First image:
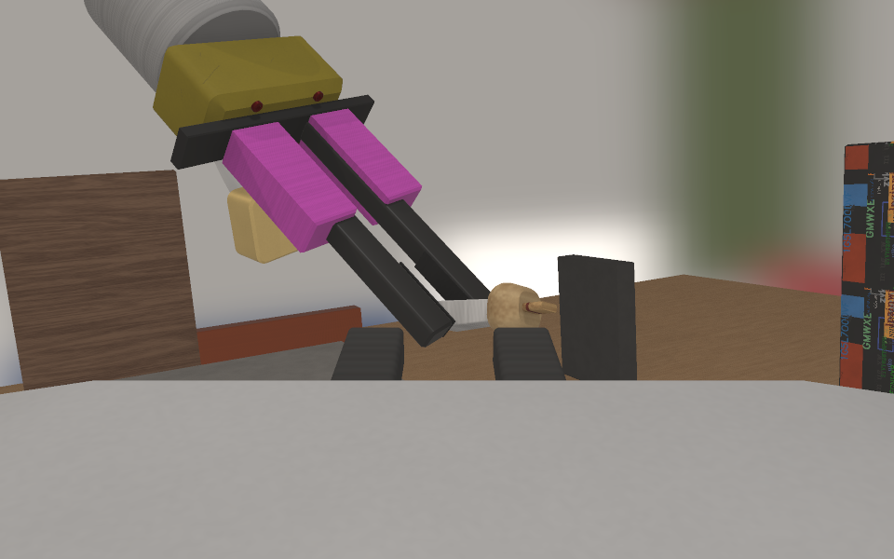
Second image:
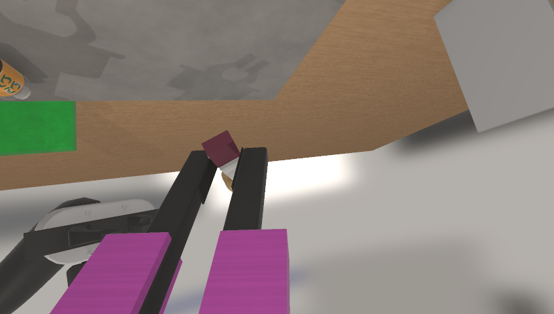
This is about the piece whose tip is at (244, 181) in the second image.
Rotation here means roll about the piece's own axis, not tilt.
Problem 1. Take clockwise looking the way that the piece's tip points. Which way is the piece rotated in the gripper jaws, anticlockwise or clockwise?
Anticlockwise
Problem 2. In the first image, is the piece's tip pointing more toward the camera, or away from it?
Toward
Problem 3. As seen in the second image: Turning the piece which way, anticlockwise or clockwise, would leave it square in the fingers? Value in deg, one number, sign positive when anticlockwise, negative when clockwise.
-29
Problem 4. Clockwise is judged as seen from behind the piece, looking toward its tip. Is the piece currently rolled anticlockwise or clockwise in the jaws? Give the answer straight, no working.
Anticlockwise
